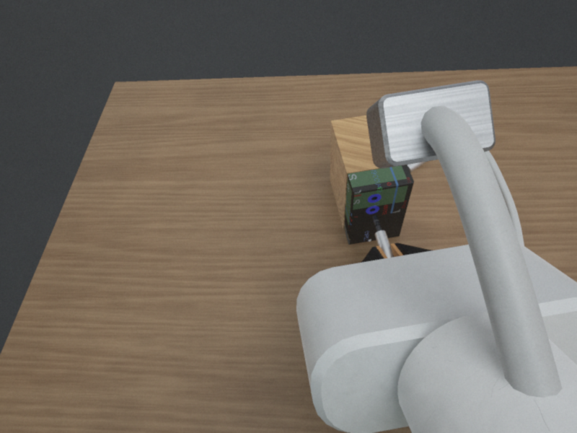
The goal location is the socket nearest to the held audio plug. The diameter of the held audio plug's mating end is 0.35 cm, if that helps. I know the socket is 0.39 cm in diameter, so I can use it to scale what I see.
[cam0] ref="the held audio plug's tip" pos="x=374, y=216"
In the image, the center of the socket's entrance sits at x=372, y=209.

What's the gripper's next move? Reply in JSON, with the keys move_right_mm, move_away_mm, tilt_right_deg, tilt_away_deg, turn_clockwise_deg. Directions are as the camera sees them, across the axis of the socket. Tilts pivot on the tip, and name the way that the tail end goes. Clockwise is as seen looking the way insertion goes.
{"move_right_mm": 0.1, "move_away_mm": -0.1, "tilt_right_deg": 0, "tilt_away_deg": 0, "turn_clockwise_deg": 0}
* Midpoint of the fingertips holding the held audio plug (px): x=385, y=251
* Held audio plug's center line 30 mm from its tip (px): x=387, y=255
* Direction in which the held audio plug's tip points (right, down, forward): [-0.15, -0.81, 0.57]
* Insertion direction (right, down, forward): [-0.15, -0.80, 0.58]
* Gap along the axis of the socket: 4.9 mm
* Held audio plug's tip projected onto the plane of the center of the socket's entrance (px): x=372, y=210
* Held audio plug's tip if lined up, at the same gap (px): x=374, y=215
